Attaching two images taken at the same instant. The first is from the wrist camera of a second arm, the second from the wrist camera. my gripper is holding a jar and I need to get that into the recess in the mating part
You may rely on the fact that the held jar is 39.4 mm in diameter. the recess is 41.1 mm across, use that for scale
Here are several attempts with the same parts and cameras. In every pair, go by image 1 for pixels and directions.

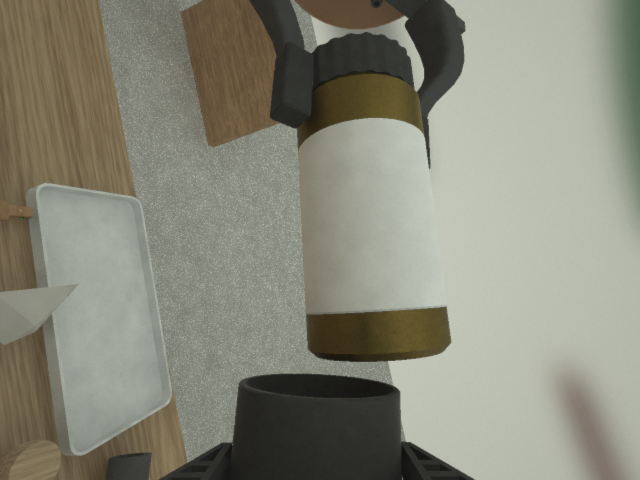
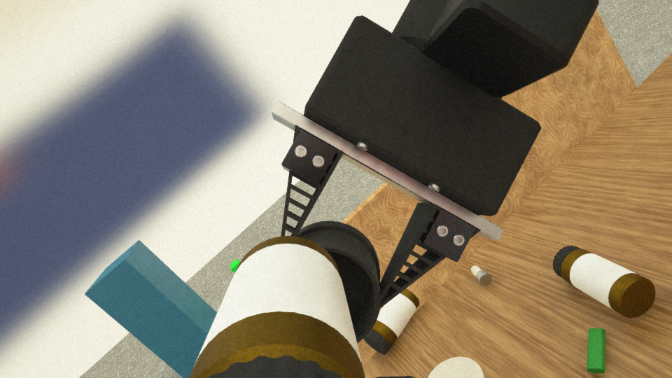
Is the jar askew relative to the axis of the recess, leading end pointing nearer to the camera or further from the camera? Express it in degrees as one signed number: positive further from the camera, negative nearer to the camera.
4

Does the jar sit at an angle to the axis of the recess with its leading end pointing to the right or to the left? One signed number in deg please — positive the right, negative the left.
6

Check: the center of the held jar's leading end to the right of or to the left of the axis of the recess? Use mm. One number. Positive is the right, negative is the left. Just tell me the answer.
16
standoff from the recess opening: 10 mm

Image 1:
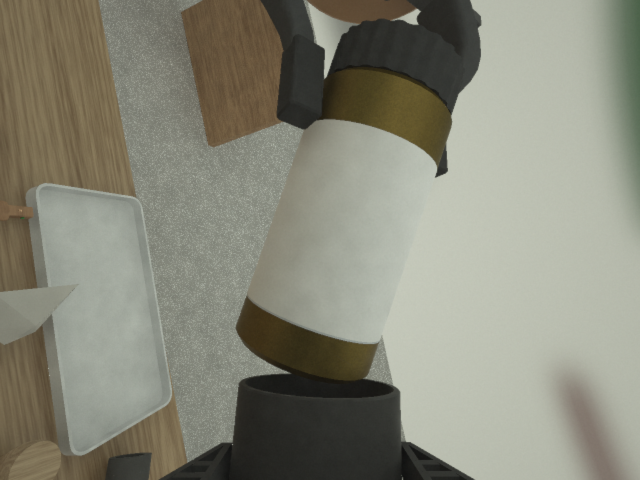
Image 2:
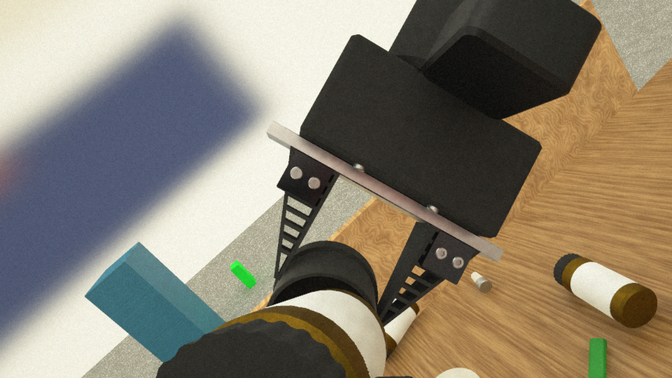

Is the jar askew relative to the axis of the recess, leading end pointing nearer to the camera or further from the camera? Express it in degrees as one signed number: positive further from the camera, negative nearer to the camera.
14

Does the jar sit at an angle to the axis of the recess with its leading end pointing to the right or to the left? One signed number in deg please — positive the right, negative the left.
-16

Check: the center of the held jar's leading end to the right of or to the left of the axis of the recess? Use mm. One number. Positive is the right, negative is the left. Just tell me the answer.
-6
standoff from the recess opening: 8 mm

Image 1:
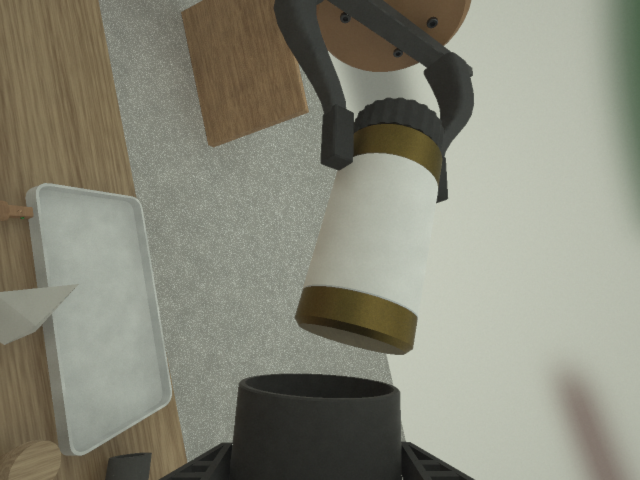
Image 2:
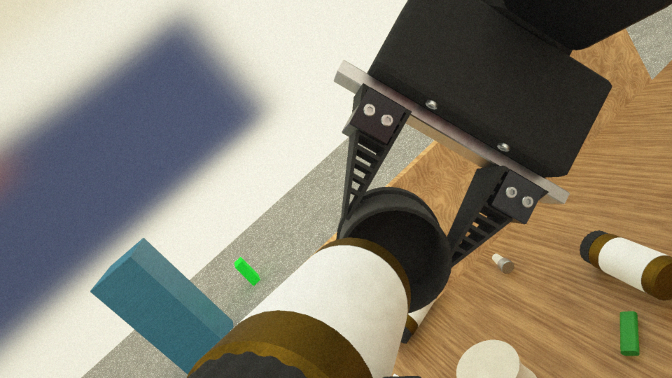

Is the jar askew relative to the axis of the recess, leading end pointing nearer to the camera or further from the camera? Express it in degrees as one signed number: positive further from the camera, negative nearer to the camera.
-7

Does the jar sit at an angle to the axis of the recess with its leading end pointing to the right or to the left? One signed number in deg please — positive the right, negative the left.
-12

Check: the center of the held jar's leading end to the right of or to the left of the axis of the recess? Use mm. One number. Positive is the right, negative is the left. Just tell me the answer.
9
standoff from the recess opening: 12 mm

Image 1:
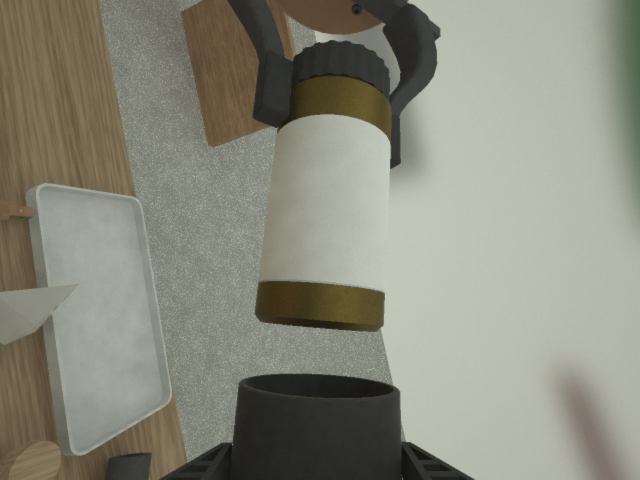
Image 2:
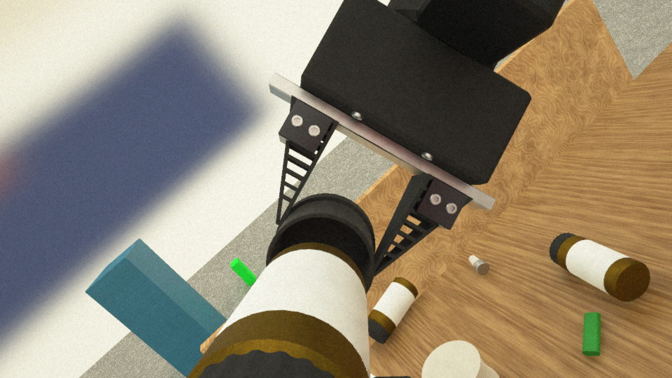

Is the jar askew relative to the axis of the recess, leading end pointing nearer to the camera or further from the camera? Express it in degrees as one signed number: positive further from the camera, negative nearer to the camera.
2

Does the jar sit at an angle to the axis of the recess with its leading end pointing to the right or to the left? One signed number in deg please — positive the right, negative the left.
-2

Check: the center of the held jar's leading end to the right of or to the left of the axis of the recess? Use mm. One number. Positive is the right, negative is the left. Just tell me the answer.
-1
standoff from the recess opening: 16 mm
